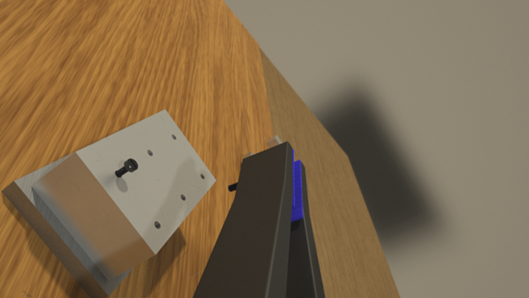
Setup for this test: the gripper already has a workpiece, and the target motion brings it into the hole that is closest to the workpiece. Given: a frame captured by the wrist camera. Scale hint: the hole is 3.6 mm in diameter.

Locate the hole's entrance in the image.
(157, 225)

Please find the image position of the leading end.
(229, 188)

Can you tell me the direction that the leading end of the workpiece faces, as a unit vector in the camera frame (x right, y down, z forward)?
[-0.87, 0.35, 0.34]

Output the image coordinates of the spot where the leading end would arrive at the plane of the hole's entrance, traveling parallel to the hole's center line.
(159, 229)

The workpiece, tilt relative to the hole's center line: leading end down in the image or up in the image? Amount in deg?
Hard to tell from this view: somewhere between 14.0 deg up and 19.0 deg down. I'd look again from closer, or from another side.

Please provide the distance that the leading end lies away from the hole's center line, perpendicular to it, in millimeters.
2.1
